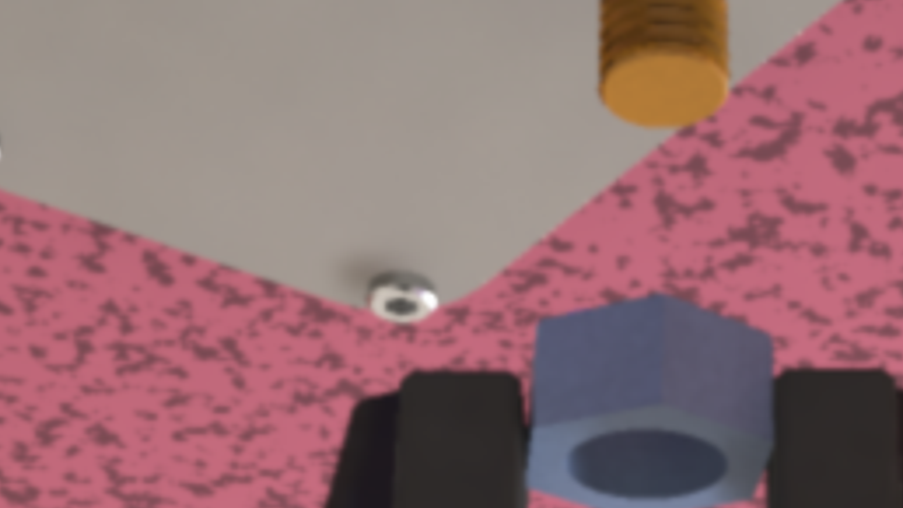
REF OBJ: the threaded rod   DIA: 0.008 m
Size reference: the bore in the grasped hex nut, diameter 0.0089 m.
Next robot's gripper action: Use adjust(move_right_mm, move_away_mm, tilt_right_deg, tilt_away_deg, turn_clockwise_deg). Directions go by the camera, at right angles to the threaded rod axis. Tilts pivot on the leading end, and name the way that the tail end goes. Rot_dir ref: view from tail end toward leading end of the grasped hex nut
adjust(1.0, -0.6, 1, -1, 0)
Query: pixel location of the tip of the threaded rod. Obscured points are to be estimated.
[663, 92]
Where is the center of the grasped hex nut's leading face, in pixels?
[647, 355]
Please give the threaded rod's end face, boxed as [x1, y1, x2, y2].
[599, 52, 728, 130]
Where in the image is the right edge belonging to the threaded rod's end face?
[728, 92]
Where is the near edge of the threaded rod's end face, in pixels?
[663, 52]
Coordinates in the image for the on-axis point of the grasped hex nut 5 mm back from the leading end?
[646, 435]
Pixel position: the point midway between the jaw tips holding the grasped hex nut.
[646, 410]
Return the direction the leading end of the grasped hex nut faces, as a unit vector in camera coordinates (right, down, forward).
[0.03, -0.90, 0.43]
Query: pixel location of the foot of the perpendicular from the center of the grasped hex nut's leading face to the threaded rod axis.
[665, 350]
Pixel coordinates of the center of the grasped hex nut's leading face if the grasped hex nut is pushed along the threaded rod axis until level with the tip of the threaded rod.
[646, 98]
